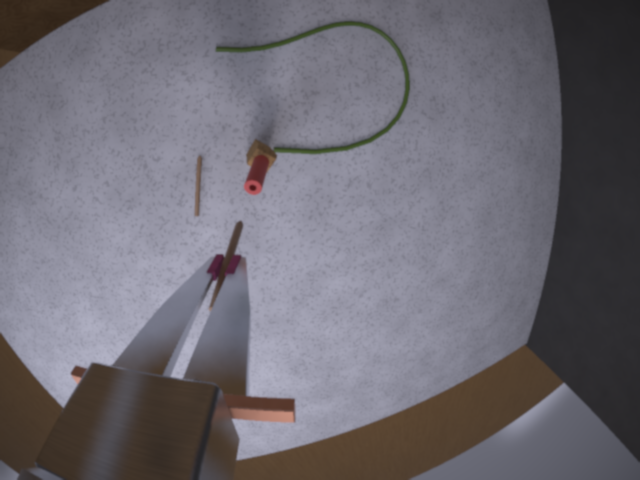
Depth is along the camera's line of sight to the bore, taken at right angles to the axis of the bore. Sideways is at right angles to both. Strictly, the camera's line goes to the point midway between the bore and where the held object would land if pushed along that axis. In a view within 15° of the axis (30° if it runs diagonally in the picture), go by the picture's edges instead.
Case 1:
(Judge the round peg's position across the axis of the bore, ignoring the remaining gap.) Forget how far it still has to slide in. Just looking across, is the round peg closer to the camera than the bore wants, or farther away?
farther away
